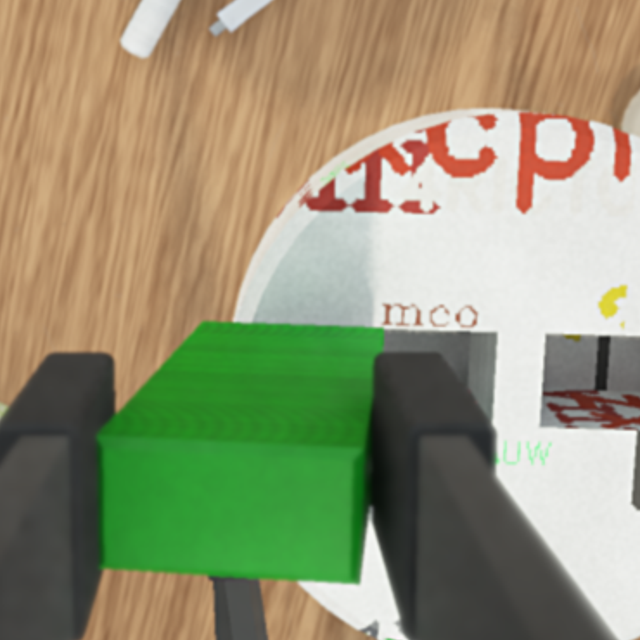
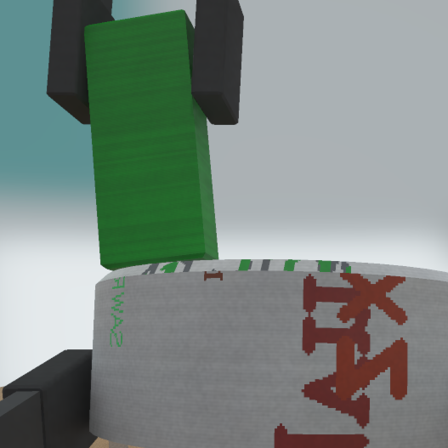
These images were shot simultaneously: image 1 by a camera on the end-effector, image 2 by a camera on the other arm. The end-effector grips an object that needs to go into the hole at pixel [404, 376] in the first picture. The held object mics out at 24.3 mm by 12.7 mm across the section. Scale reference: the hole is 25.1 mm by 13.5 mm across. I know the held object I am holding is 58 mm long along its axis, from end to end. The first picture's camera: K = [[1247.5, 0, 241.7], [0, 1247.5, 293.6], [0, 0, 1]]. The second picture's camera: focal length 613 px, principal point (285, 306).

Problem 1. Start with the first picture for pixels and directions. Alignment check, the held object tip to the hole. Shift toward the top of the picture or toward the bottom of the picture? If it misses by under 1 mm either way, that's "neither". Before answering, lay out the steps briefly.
Tip at (292, 368), hole at (404, 376)
Gap along the axis ≈ 4.9 mm
Pushed straight in, it lands at (292, 361)
Its miss has a component of 15.0 px toward the top of the picture
Scale that way ≈ 7.03 px/mm
Offset = 15.0 / 7.03 = 2.1 mm
Answer: Down

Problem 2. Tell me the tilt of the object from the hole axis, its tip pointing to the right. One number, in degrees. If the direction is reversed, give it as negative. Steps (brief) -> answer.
Tip at (292, 368)
50 mm back along its center line: (238, 485)
If it were straight, that would be at (298, 486)
The difference has a component of 60.3 px to the left
At about 10.45 px/mm, that's 60.3 / 10.45 = 5.8 mm
Its rear end leans asin(5.8 / 50) = 7° that way, so its tip points to the right
Answer: 7

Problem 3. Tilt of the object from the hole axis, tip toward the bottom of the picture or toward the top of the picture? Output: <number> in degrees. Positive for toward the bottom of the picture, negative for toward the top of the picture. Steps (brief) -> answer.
Tip at (292, 368)
50 mm back along its center line: (238, 485)
If it were straight, that would be at (298, 486)
The difference has a component of 0.7 px toward the bottom of the picture
At about 10.04 px/mm, that's 0.7 / 10.04 = 0.1 mm
Its rear end leans asin(0.1 / 50) = 0° that way
Answer: 0

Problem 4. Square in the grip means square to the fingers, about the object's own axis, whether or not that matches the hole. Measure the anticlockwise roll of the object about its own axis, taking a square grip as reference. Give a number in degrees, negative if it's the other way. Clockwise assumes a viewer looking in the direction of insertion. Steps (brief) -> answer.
Across its tip, its midline runs from (210, 365) to (376, 372)
Square in the fingers, that would run from (210, 366) to (376, 371)
So it's rolled about 1° clockwise
Answer: -1
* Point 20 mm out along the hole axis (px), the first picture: (421, 414)
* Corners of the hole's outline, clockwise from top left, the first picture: (316, 326), (498, 331), (492, 426), (312, 421)
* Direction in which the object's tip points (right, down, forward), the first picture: [0.14, -0.17, 0.98]
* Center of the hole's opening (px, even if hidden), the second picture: (225, 286)
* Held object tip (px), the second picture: (162, 266)
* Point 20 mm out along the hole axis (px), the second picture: (227, 199)
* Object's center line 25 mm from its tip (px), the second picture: (153, 162)
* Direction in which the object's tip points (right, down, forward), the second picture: [0.10, 0.99, -0.08]
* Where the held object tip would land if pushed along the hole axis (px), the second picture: (161, 287)

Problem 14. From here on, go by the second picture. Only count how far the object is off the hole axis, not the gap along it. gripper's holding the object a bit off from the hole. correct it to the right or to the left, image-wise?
to the right
